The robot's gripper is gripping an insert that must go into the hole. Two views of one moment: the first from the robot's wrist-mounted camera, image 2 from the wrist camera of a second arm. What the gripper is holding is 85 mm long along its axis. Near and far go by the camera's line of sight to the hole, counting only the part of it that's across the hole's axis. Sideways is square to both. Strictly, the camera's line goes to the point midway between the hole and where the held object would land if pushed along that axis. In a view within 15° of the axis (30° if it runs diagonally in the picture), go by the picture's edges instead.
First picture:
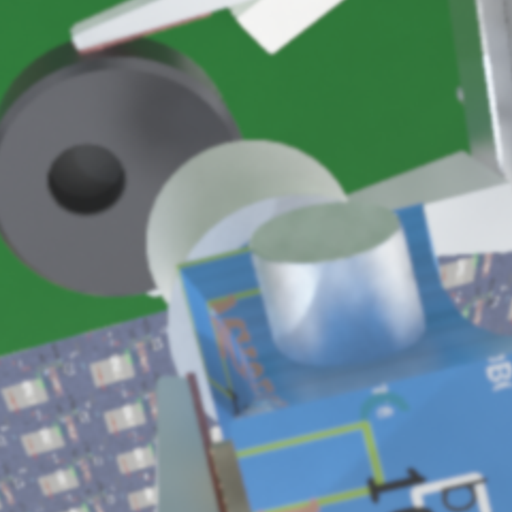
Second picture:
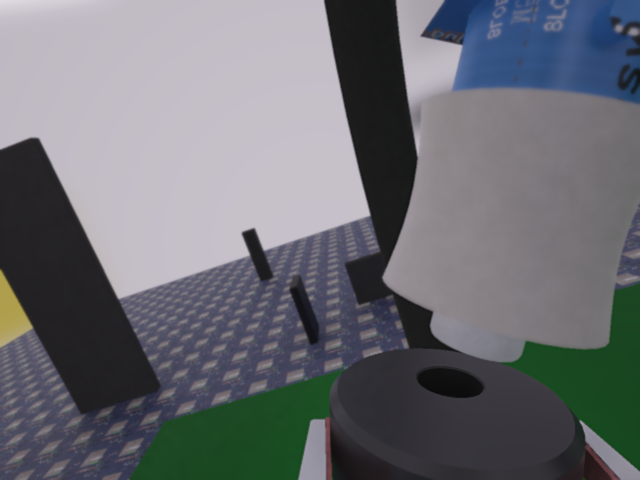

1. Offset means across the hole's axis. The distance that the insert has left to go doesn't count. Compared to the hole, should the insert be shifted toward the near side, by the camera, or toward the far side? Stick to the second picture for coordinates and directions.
Toward the far side, 27.0 mm.

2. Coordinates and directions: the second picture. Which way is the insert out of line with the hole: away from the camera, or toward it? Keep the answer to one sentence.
It is out of line toward the camera.

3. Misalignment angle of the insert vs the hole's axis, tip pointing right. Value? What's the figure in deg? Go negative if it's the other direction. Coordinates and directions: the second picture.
-10.9

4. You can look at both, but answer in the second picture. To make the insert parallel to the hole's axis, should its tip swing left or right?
Right
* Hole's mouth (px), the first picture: (86, 181)
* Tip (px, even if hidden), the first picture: (241, 227)
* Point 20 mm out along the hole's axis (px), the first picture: (90, 231)
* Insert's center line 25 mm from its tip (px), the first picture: (276, 283)
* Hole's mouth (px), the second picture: (449, 380)
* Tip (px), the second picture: (473, 341)
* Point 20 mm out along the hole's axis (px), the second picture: (452, 303)
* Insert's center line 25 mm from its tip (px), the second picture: (510, 202)
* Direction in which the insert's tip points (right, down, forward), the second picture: [-0.19, 0.97, 0.15]
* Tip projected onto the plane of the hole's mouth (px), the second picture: (467, 451)
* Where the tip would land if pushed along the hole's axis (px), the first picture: (219, 174)
